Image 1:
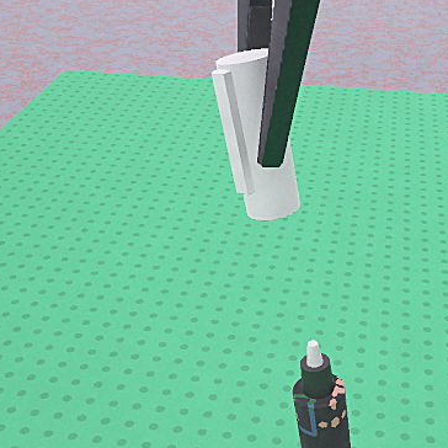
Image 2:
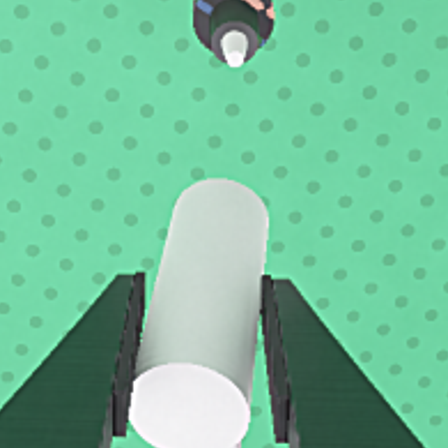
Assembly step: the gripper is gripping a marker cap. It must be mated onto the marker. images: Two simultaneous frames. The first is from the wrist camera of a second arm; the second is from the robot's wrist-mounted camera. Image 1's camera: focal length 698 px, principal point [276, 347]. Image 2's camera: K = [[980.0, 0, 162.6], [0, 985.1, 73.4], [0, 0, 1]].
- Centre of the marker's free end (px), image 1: [312, 343]
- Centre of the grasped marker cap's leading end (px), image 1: [273, 209]
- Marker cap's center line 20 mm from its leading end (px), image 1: [260, 136]
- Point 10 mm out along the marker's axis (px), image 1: [309, 317]
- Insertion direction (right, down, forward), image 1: [0.13, 0.78, 0.62]
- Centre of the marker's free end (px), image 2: [235, 59]
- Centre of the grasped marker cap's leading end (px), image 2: [220, 218]
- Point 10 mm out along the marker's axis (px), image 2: [236, 82]
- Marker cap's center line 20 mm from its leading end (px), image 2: [206, 303]
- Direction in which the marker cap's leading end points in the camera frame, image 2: [0.15, -0.44, 0.89]
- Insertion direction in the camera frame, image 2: [0.05, -0.44, 0.90]
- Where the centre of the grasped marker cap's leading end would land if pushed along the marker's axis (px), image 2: [219, 82]
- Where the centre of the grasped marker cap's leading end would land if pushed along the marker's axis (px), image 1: [294, 343]
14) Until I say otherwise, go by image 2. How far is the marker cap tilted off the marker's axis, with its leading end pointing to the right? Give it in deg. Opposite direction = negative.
6.0
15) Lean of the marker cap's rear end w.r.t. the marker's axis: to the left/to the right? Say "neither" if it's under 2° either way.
Left
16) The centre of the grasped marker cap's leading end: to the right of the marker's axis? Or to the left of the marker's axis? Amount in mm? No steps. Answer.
3.1 mm left
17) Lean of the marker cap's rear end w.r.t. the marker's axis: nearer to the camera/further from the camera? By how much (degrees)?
0.1° further
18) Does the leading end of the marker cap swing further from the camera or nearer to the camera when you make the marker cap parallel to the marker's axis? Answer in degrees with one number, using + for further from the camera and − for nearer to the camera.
0.1
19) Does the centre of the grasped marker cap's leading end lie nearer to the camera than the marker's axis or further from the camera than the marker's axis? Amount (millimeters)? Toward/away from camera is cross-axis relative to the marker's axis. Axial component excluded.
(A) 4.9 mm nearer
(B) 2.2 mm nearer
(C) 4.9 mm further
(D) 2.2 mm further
C
